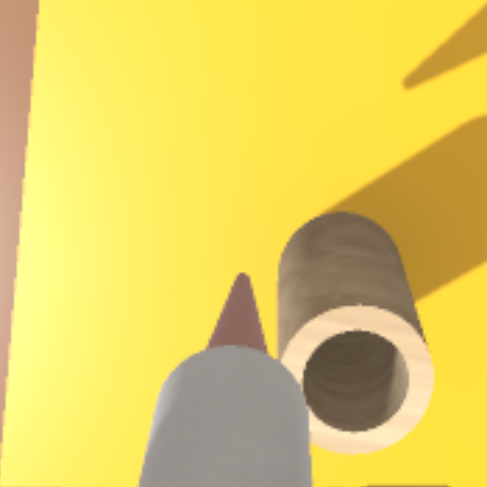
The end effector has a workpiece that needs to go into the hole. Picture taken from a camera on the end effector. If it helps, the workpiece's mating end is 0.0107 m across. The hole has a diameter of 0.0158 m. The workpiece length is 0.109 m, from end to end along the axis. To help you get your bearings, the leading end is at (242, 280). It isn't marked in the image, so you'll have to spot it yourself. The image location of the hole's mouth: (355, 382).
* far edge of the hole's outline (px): (356, 432)
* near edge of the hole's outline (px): (354, 330)
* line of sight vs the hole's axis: 21°
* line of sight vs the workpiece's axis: 16°
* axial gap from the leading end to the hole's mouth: 1.7 mm
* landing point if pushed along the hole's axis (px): (243, 277)
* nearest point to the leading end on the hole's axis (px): (356, 386)
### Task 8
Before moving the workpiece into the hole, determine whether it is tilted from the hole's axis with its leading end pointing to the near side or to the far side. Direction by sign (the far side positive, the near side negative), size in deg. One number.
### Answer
0
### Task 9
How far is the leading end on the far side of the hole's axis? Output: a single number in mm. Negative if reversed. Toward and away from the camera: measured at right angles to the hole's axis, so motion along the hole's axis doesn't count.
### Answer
-16.4
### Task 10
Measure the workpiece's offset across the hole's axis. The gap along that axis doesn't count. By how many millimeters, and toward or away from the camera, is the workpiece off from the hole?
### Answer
16.4 mm toward the camera.
